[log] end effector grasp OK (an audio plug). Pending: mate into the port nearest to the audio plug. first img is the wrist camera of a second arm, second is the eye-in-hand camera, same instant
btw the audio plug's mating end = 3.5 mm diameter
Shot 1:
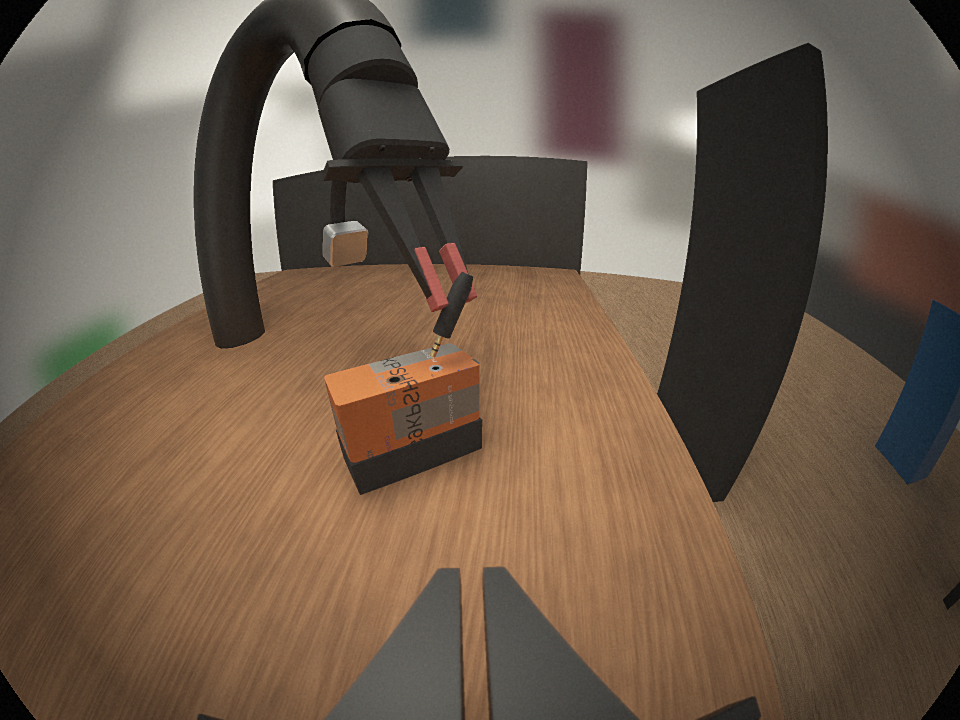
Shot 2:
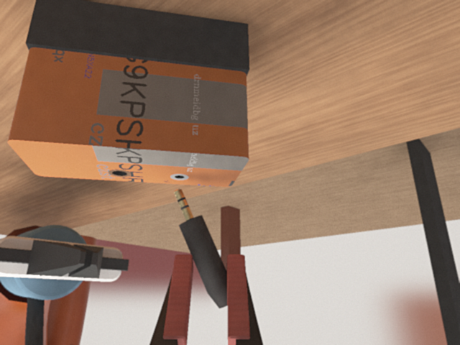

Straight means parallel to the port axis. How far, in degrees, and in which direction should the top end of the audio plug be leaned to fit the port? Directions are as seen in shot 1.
25° to the left
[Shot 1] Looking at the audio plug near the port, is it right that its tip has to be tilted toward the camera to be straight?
No
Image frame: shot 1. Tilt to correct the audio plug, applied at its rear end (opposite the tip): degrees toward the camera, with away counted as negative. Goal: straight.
8°
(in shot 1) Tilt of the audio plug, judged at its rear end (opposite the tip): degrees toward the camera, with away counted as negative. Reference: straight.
-8°
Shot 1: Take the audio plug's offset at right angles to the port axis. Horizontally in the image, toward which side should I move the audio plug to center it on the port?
The right.
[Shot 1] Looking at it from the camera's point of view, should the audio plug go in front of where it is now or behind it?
front
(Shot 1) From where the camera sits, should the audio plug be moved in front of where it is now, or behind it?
in front
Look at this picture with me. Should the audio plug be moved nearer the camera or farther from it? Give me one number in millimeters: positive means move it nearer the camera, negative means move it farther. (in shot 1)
+1.7 mm
